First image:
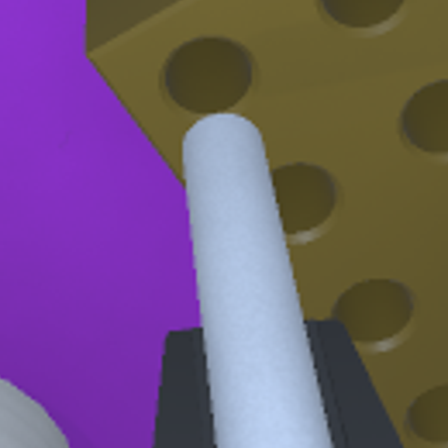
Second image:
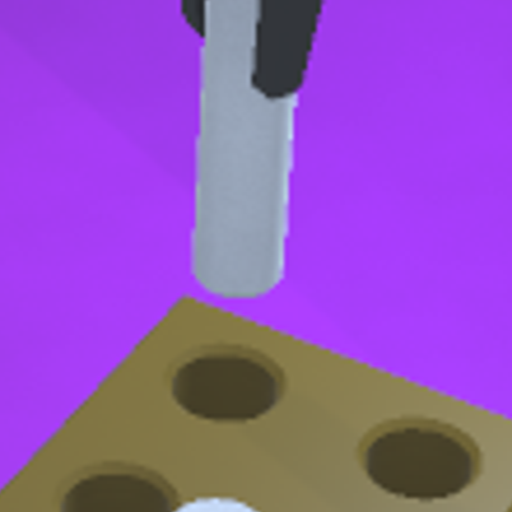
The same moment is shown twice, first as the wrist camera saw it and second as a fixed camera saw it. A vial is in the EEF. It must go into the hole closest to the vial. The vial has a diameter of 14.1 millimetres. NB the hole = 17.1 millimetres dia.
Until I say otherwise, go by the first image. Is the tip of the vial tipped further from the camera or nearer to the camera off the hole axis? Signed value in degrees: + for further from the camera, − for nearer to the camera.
0

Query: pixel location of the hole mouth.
(209, 80)

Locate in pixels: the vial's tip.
(221, 144)

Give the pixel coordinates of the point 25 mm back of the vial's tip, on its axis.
(239, 245)

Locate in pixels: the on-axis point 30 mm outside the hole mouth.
(228, 180)

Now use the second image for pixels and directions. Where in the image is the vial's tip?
(237, 273)

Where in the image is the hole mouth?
(225, 381)

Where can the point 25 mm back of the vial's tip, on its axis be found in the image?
(245, 143)

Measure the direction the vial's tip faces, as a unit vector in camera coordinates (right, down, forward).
[-0.01, 0.75, 0.66]

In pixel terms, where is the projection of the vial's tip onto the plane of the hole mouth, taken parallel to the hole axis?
(229, 379)

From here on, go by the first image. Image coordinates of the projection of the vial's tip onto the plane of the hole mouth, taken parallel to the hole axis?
(209, 76)

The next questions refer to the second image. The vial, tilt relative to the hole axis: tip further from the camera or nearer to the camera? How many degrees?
0 deg
